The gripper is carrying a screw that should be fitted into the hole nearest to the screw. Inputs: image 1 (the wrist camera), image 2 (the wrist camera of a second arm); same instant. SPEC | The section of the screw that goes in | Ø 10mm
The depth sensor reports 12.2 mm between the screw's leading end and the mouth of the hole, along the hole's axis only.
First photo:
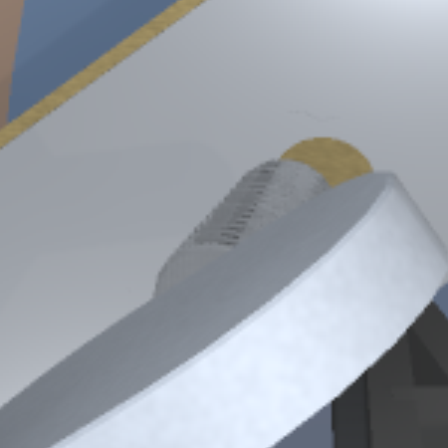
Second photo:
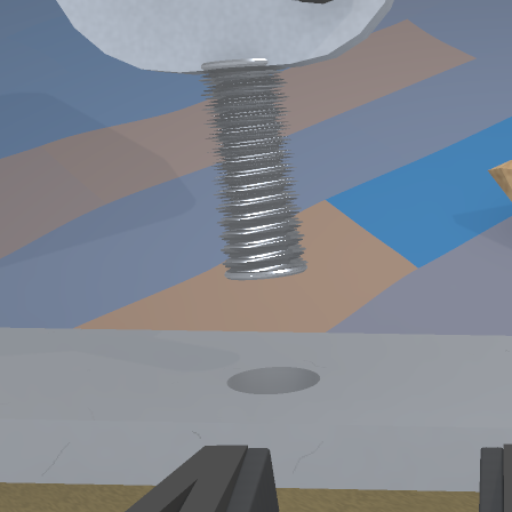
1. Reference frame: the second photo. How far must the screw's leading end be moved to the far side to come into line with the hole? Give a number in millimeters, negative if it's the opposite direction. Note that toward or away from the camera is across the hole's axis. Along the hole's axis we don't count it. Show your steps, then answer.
The second photo: tip at (266, 273), hole at (273, 380)
The first photo: tip at (286, 209), hole at (323, 189)
Let g be the gap along the axis, d the offset away from the second photo's camera, and s the offset to the right in the second photo
s ≈ -0.2 mm
In the second photo it looks 12.5 mm out along the axis: 0.95 g + 0.3 d = 12.5
In the first photo it looks -2.7 mm across the axis (right is positive): -0.91 d + 0.42 s = -2.7
Solving: g = 12.3 mm, d = 2.9 mm
=> -2.9

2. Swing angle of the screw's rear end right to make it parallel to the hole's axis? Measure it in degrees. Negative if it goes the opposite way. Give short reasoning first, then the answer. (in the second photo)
Tip at (266, 273)
20 mm back along its center line: (245, 100)
If it were straight, that would be at (258, 99)
The difference has a component of 12.4 px left
At about 9.05 px/mm, that's 12.4 / 9.05 = 1.4 mm
Its rear end leans asin(1.4 / 20) = 4° that way, so its tip points right
=> 4

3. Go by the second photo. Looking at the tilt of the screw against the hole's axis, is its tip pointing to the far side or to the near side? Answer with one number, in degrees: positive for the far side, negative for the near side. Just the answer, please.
-4

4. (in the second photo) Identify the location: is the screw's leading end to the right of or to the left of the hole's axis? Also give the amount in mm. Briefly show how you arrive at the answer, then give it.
Tip at (266, 273), hole at (273, 380)
Gap along the axis ≈ 12.2 mm
Pushed straight in, it lands at (271, 373)
Its miss has a component of 2.1 px left
Scale that way ≈ 8.53 px/mm
Offset = 2.1 / 8.53 = 0.2 mm
=> 0.2 mm left
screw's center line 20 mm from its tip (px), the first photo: (230, 287)
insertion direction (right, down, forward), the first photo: [0.10, -0.25, 0.96]
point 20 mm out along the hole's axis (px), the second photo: (265, 211)
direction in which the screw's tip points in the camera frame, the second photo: [0.07, 0.98, 0.21]
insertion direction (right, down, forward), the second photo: [-0.01, 0.96, 0.27]
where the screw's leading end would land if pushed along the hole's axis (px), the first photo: (300, 173)

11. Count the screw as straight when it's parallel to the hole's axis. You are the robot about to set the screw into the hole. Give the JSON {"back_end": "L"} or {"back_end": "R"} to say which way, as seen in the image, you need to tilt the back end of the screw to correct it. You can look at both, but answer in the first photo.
{"back_end": "R"}
